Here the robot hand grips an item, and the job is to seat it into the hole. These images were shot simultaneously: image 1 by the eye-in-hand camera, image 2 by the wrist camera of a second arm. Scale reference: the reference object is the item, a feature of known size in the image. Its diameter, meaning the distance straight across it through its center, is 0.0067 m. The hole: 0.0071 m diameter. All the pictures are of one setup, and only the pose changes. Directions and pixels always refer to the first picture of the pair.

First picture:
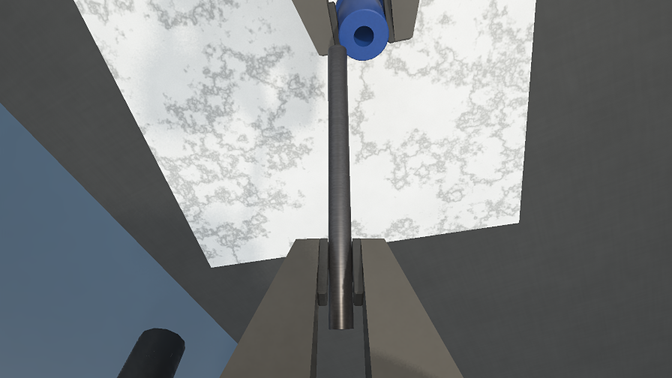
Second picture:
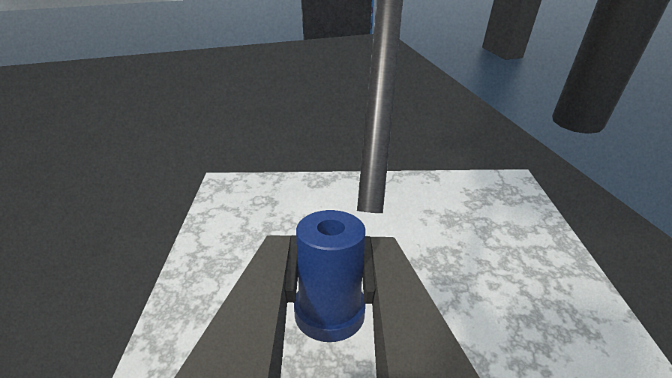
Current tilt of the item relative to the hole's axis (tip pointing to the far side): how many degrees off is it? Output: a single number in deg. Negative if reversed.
-29
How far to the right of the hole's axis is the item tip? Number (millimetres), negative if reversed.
-9.6
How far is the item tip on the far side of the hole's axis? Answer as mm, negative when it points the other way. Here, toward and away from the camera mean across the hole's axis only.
2.9
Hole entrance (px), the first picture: (363, 36)
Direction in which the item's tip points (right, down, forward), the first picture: [-0.01, -0.94, 0.33]
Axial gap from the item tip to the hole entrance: 3.4 mm

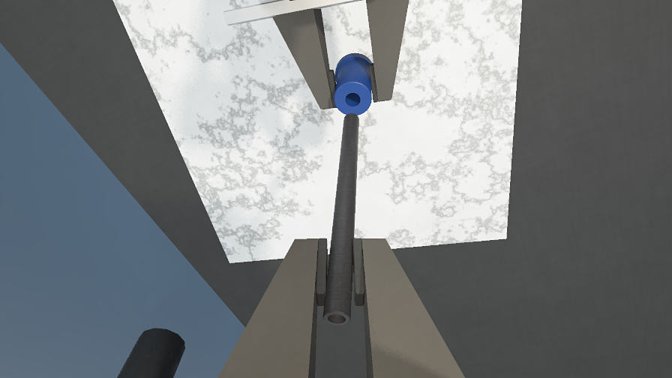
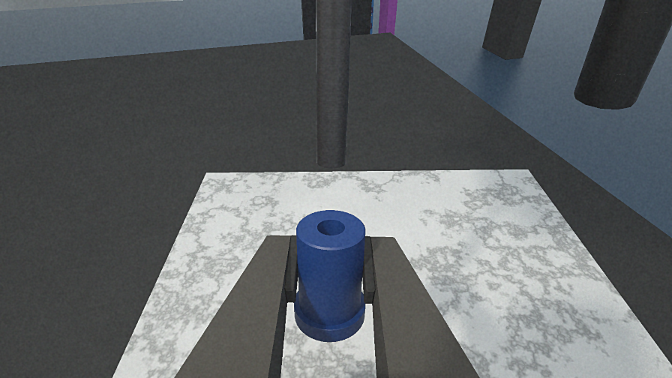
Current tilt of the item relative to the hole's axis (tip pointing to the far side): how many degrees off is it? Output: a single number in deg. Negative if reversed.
0
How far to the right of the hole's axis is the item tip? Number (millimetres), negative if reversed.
0.1
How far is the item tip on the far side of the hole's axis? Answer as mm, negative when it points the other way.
0.0
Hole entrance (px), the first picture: (352, 99)
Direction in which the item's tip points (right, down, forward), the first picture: [0.07, -0.67, 0.74]
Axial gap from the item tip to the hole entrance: 17.9 mm

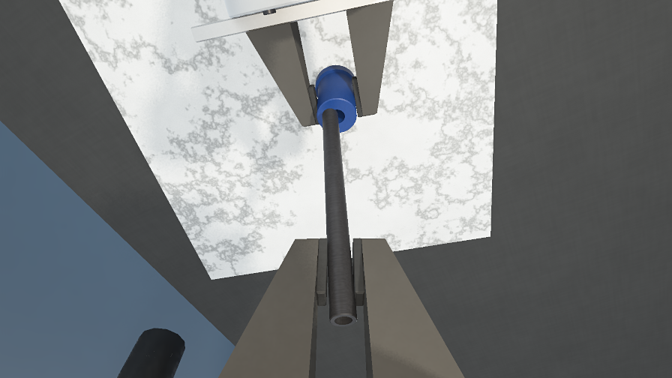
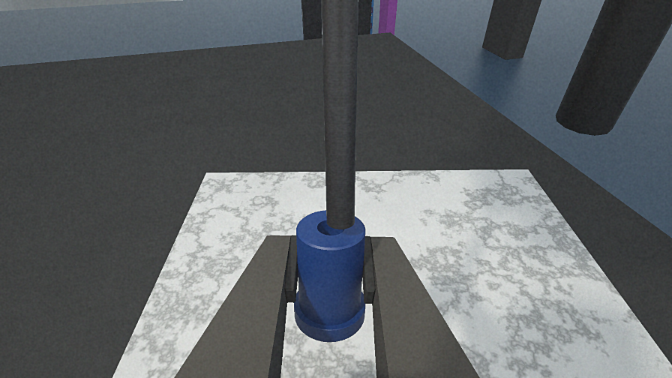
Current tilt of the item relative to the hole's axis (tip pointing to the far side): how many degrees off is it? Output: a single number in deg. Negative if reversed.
-1
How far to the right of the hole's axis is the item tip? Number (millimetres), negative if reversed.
-2.9
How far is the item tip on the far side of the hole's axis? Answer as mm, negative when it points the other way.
-3.3
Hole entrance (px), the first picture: (336, 116)
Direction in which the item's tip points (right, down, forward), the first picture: [-0.05, -0.70, 0.72]
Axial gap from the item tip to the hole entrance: 4.2 mm

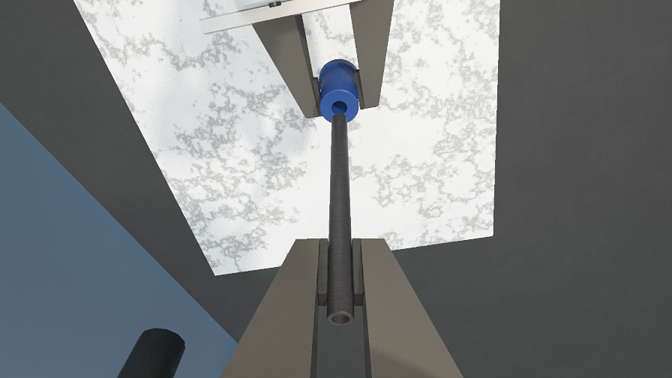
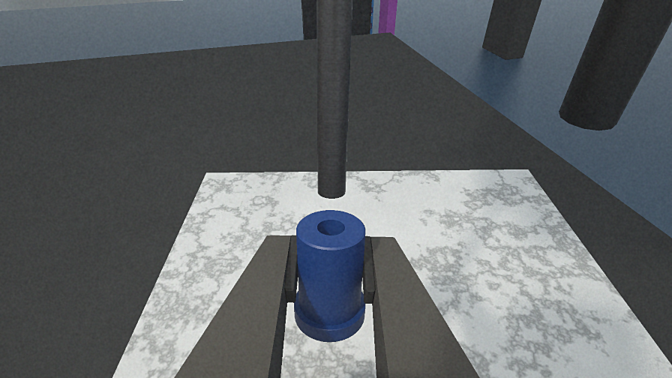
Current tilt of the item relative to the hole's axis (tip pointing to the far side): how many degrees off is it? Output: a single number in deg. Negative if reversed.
0
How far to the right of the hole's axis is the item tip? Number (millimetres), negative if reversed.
0.0
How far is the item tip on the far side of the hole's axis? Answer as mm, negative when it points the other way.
0.0
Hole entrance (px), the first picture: (339, 108)
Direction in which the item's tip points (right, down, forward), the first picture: [0.00, -0.67, 0.74]
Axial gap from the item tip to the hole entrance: 10.2 mm
